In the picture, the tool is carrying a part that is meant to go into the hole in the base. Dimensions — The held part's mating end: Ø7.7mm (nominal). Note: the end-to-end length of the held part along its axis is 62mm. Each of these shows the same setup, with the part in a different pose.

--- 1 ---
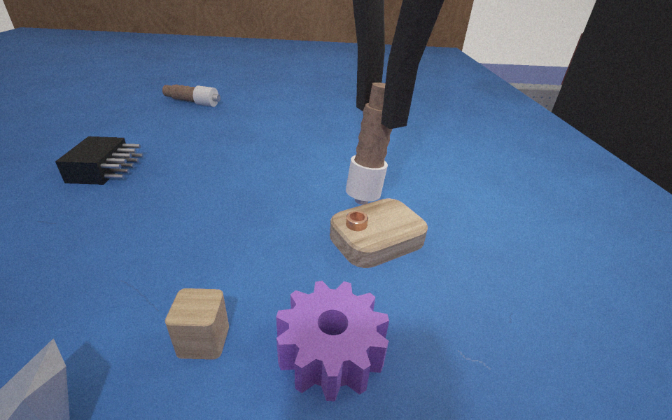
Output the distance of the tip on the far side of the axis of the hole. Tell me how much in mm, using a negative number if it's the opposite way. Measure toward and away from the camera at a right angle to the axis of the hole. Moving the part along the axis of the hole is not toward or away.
1
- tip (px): [361, 201]
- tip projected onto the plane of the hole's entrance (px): [359, 216]

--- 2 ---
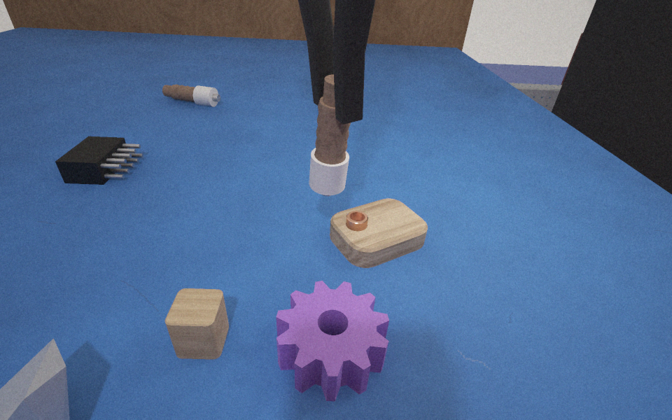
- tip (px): [326, 192]
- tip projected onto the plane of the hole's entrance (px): [325, 214]

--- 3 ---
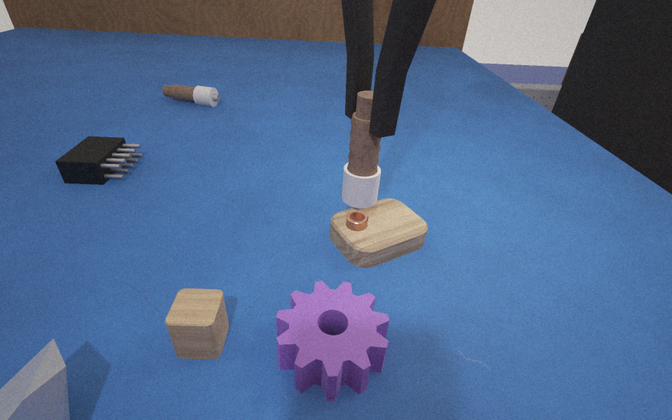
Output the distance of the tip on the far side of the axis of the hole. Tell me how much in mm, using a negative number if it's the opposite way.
0
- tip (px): [358, 206]
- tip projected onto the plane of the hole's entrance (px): [357, 216]
